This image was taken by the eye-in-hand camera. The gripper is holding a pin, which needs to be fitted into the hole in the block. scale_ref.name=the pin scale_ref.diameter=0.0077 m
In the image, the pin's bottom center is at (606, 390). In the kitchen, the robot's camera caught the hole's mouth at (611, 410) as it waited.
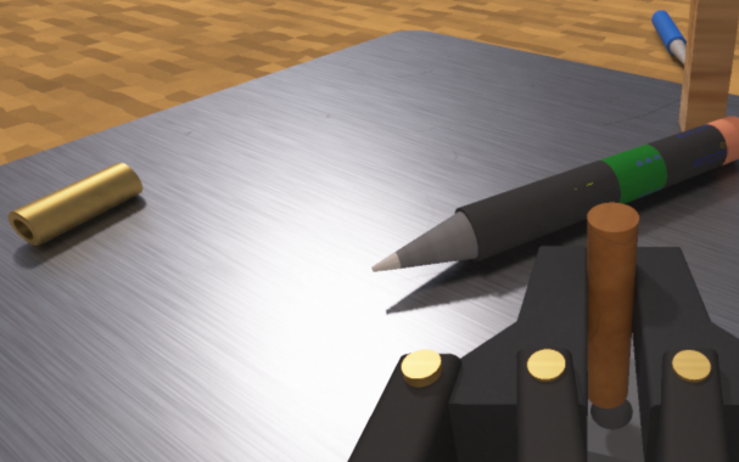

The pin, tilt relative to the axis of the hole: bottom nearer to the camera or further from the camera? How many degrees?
0 degrees

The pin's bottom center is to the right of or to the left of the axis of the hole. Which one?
left

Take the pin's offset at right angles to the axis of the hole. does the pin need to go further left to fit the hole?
no

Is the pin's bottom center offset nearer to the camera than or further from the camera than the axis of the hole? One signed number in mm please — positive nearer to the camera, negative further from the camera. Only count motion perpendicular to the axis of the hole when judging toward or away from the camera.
0.7

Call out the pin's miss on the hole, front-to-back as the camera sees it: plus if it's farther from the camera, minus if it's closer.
-0.7 mm
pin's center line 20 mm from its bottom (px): (609, 307)
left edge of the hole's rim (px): (590, 409)
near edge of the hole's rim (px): (611, 429)
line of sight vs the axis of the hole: 38 degrees

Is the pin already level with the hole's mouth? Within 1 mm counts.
no
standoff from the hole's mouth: 6.4 mm
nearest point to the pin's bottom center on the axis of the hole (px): (612, 387)
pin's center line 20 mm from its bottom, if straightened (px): (609, 307)
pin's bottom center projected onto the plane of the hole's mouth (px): (605, 413)
